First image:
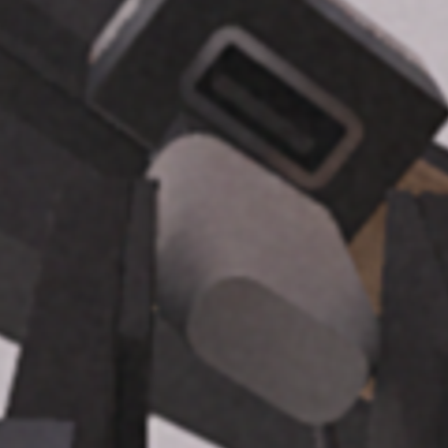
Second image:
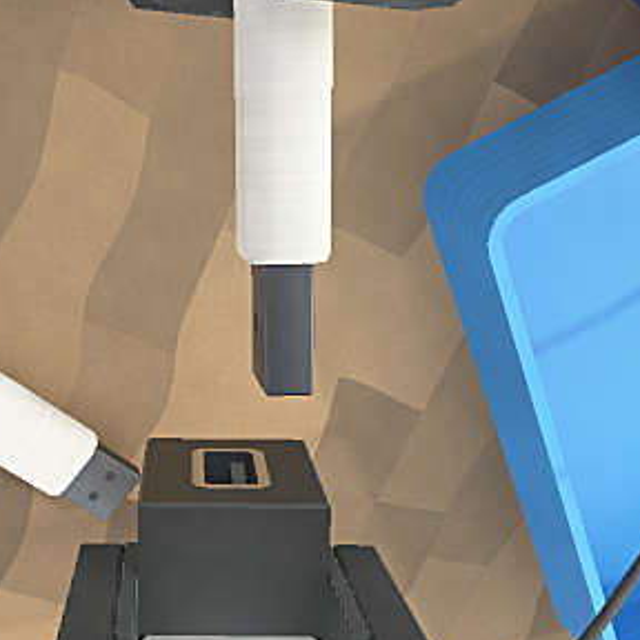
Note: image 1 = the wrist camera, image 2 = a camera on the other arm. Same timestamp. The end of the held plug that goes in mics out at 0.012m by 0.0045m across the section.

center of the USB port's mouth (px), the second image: (229, 467)
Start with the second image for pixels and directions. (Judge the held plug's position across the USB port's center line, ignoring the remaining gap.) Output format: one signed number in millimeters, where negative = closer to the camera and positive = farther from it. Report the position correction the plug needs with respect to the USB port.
0.7
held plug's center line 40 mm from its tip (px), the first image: (275, 340)
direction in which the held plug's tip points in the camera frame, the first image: [-0.04, -0.23, 0.97]
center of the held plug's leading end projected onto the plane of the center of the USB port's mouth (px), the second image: (278, 470)
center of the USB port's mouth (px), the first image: (271, 108)
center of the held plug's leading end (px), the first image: (229, 174)
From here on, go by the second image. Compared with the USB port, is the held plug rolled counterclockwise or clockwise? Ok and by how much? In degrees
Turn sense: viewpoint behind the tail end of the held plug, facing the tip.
counterclockwise, 3°
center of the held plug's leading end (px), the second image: (281, 384)
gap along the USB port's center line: 8.7 mm
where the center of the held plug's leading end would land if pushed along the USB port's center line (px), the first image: (225, 146)
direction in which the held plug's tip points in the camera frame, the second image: [0.03, 0.95, 0.32]
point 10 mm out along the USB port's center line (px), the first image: (278, 139)
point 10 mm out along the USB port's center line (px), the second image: (232, 368)
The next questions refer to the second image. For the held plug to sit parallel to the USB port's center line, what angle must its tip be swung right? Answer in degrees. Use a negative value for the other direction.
-2
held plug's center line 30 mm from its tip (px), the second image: (281, 50)
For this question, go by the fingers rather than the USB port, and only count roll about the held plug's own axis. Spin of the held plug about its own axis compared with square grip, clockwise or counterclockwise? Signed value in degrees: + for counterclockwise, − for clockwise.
-32
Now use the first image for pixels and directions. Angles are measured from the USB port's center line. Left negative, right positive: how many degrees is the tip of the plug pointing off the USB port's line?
-2°
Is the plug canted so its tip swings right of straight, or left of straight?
Left
